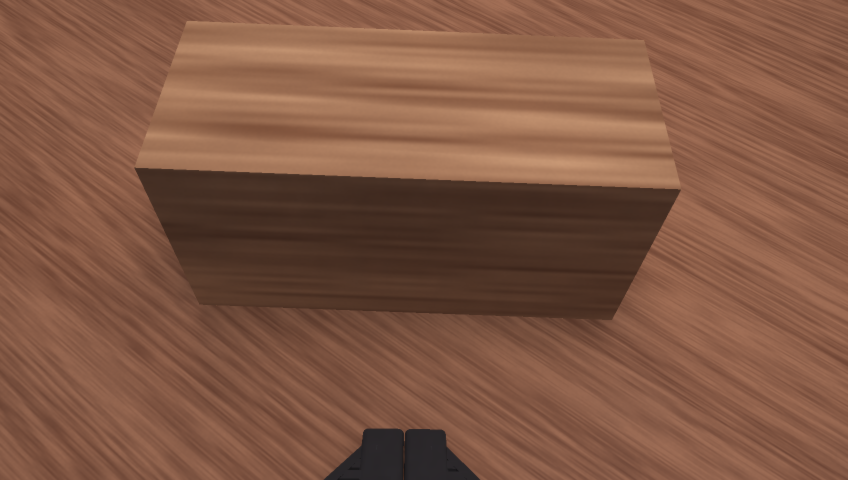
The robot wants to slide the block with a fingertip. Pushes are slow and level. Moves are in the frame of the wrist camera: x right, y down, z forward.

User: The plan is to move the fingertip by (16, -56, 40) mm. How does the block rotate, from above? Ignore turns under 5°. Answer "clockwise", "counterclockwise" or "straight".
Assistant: counterclockwise

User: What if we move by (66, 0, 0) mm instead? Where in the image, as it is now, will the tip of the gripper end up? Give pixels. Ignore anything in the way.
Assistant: (697, 453)

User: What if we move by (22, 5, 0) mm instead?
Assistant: (501, 477)

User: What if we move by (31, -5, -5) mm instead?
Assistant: (544, 438)
